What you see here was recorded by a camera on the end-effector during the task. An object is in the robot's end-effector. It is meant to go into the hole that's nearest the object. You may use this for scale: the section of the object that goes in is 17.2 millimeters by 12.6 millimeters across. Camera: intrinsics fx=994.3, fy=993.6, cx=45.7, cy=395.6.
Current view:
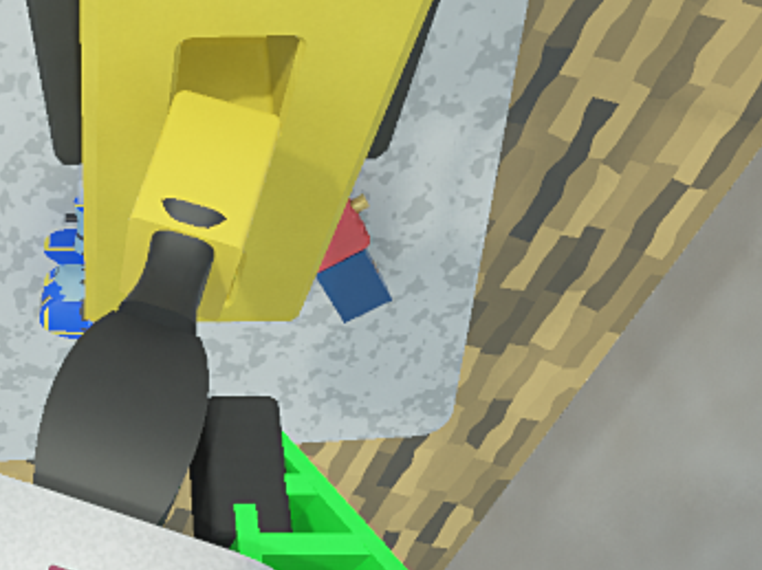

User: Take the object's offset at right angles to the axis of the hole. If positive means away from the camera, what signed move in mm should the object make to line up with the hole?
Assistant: -3.0 mm

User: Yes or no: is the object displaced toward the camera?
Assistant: No

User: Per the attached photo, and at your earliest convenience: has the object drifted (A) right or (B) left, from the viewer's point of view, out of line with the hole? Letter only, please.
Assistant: B

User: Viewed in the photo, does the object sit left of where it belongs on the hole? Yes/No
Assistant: Yes

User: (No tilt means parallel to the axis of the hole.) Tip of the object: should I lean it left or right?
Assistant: Left.

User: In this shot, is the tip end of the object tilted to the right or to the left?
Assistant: It's tilted to the right.

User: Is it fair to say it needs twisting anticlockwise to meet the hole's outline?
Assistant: Yes

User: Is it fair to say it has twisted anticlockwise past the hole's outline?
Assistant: No

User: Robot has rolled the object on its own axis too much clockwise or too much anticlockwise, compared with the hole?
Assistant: clockwise

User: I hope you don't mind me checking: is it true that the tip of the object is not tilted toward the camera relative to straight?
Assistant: Yes

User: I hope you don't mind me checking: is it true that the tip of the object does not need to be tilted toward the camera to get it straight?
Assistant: No

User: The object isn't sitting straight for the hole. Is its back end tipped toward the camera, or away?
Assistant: Toward
